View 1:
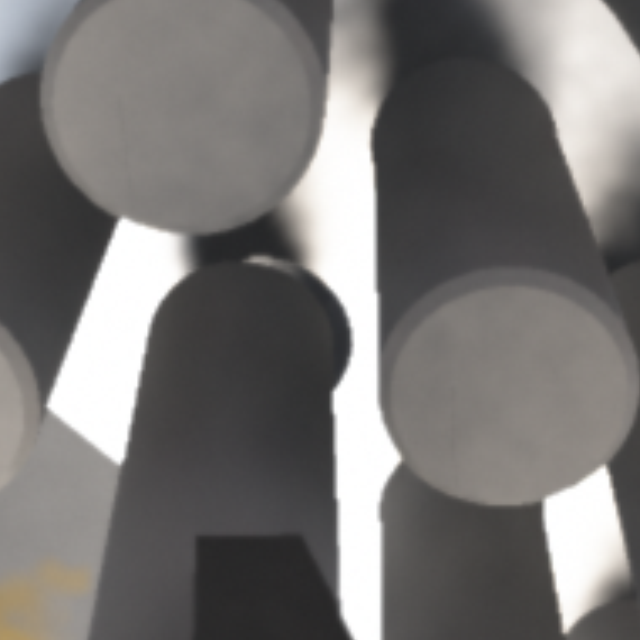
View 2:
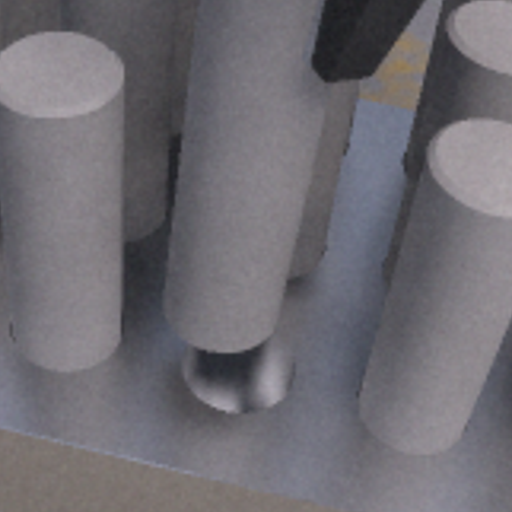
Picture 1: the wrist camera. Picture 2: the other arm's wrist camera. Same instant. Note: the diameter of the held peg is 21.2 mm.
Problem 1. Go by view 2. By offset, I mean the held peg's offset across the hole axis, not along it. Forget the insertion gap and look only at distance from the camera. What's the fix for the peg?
Move it toward the camera.

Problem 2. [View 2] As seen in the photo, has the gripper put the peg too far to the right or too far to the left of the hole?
It has put it too far to the left.

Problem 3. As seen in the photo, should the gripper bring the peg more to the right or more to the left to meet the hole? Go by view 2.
It should bring it more to the right.

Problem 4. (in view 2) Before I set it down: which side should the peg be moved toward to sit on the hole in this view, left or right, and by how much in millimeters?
Right, 4.8 millimeters

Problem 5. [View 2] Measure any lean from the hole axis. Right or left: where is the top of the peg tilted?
right

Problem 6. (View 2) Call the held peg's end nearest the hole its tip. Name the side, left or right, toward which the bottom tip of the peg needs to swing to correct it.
right

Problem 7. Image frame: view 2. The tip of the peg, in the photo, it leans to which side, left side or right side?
left
